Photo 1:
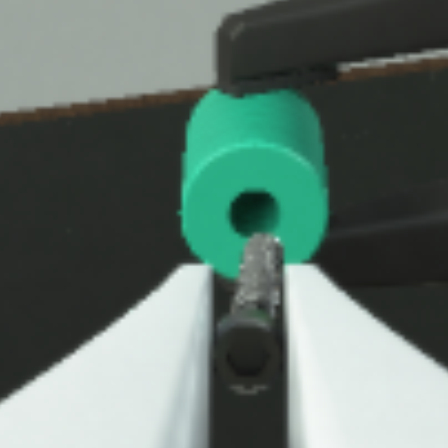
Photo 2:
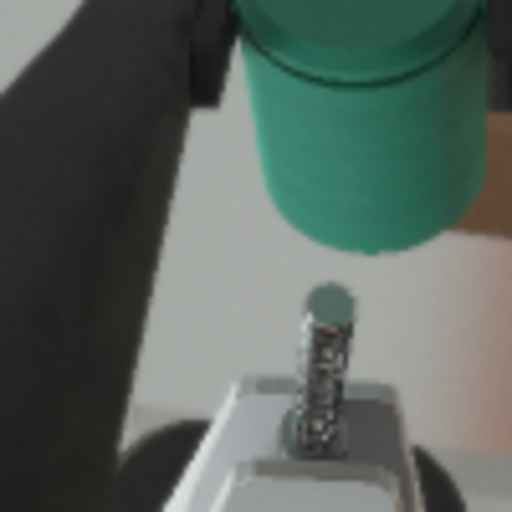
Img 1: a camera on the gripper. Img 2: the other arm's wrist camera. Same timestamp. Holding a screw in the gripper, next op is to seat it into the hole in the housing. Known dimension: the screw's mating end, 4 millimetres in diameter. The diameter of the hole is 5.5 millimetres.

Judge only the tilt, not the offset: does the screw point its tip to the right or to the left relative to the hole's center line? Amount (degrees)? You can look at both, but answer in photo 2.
6° right
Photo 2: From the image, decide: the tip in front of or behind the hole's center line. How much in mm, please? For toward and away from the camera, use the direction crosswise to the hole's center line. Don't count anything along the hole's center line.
0.2 mm in front
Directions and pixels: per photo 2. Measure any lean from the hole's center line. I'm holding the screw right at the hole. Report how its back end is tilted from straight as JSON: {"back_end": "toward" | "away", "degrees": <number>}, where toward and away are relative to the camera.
{"back_end": "away", "degrees": 4}
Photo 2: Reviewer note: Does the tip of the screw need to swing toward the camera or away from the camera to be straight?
The tip needs to swing 4° away from the camera.
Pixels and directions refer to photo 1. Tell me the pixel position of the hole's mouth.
(254, 214)
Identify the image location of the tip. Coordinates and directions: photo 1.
(264, 253)
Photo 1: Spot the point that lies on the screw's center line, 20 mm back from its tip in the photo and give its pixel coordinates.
(254, 312)
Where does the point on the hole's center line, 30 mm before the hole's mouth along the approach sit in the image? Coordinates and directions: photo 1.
(256, 328)
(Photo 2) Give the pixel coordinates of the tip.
(331, 304)
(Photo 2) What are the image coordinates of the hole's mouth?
(373, 156)
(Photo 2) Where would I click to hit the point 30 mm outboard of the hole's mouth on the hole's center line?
(389, 340)
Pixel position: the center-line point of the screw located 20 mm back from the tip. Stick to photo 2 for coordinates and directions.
(319, 395)
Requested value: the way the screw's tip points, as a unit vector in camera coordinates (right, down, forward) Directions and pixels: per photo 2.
[0.12, -0.50, -0.86]
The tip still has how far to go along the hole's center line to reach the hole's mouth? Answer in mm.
21.8 mm
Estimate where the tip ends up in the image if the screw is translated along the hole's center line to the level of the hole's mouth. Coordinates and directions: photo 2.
(312, 165)
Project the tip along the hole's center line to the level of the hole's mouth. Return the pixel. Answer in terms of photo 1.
(262, 176)
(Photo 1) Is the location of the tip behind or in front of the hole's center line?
In front
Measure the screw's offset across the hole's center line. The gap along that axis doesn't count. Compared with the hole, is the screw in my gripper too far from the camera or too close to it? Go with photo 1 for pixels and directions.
It's too close to the camera.
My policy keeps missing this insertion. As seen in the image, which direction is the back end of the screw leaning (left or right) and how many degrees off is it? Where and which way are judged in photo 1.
Left, 3 degrees
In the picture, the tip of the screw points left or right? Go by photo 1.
right
